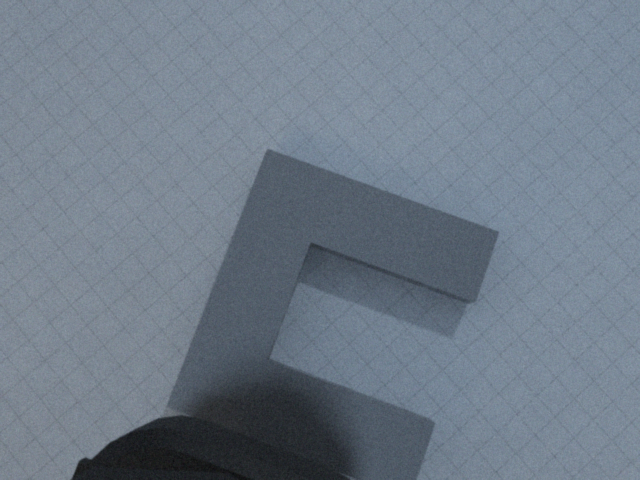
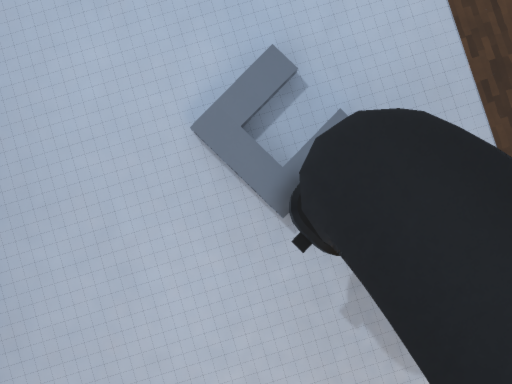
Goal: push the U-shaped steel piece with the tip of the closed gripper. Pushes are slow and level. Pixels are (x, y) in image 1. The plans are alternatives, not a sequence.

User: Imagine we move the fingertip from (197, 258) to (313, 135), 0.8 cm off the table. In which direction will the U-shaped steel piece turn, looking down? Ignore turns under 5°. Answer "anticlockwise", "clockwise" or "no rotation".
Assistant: clockwise

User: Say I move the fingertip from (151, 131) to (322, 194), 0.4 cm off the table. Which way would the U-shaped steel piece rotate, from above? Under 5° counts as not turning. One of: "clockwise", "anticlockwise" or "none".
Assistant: clockwise

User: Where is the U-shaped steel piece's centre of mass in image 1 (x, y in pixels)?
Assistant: (319, 312)

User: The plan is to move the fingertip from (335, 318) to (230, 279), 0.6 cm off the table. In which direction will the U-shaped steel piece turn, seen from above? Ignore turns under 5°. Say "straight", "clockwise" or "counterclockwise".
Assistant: straight

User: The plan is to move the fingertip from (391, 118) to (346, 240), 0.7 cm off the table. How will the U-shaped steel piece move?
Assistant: It slides along with almost no turn.

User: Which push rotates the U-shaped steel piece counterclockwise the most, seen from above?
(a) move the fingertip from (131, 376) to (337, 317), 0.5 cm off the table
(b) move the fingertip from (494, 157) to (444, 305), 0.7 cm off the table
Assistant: (a)
